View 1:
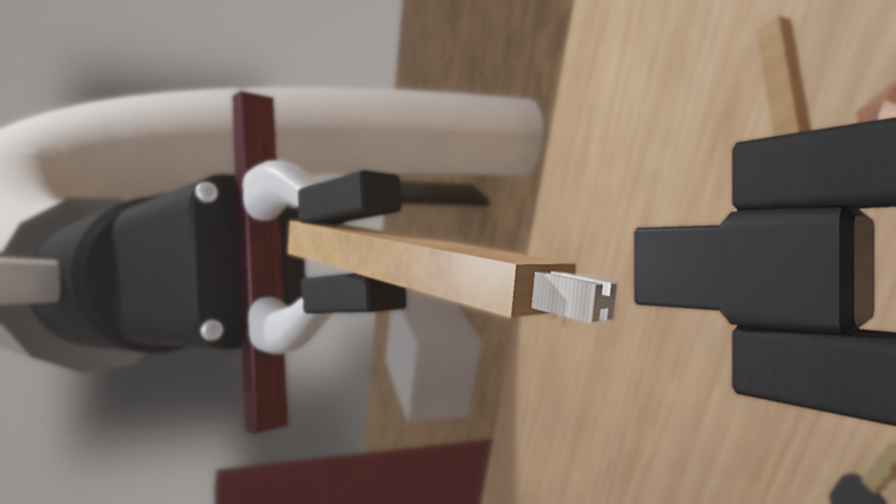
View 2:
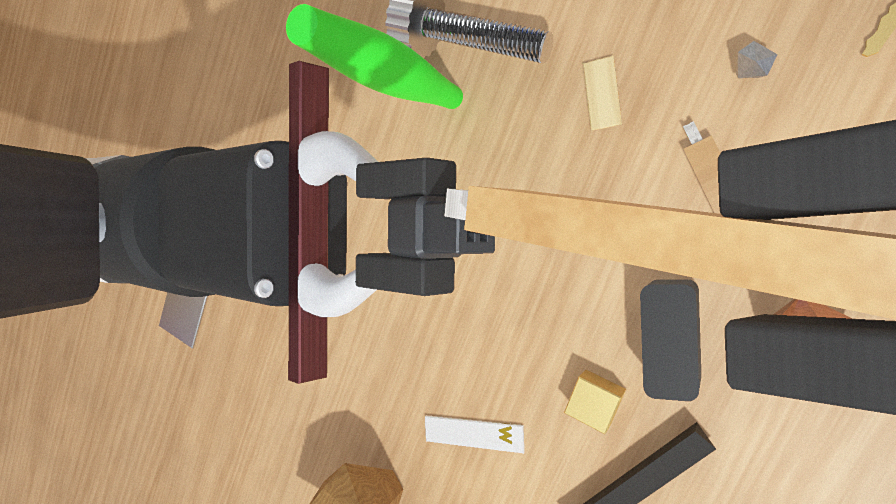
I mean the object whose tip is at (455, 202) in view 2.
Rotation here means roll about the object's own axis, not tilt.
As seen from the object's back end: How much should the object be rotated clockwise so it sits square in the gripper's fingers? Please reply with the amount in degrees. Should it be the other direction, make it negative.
1
